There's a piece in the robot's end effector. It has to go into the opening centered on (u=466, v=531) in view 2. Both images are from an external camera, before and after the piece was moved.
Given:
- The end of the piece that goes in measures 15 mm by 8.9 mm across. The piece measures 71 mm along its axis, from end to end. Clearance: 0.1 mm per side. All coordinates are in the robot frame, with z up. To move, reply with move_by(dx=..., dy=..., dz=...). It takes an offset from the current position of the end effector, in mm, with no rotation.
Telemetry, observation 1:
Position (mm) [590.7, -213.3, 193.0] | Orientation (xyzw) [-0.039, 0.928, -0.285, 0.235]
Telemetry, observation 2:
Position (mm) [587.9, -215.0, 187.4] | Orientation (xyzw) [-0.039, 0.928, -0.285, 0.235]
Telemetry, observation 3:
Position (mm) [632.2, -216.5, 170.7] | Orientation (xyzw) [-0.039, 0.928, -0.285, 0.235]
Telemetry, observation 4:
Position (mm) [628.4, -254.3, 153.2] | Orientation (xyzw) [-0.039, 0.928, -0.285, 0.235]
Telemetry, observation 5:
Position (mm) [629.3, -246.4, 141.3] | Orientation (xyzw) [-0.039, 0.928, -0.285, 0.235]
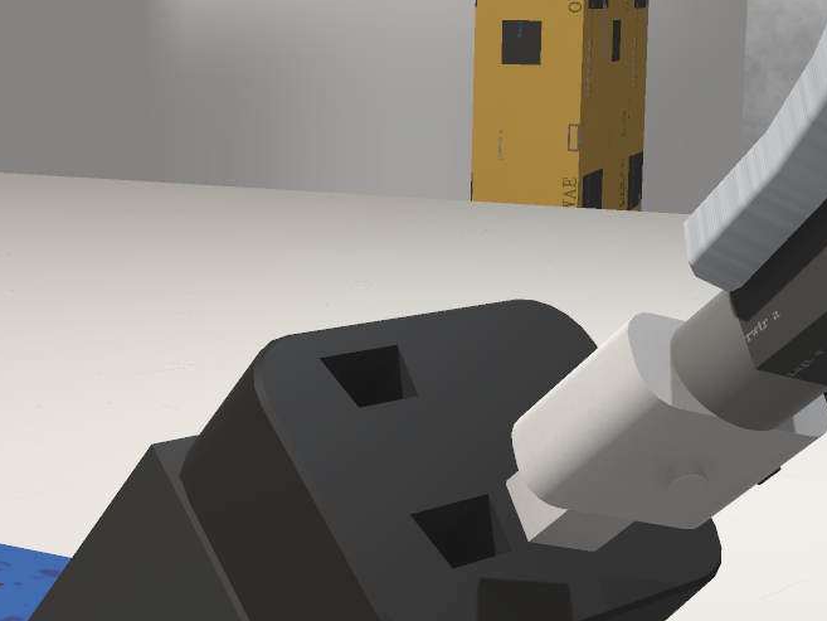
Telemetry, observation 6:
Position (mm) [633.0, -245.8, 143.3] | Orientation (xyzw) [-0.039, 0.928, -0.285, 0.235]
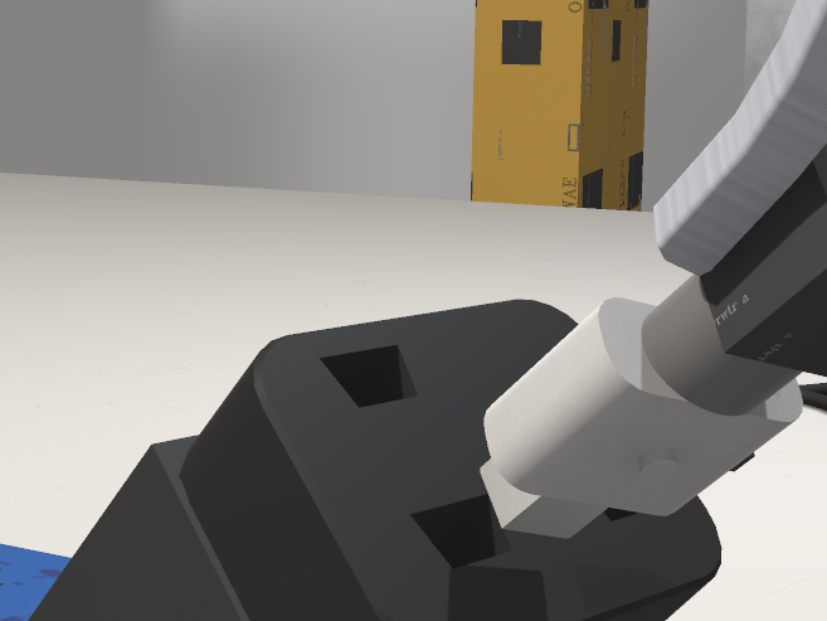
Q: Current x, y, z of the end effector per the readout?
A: [633.0, -245.8, 143.3]
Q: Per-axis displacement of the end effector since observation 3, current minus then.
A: [0.8, -29.3, -27.4]
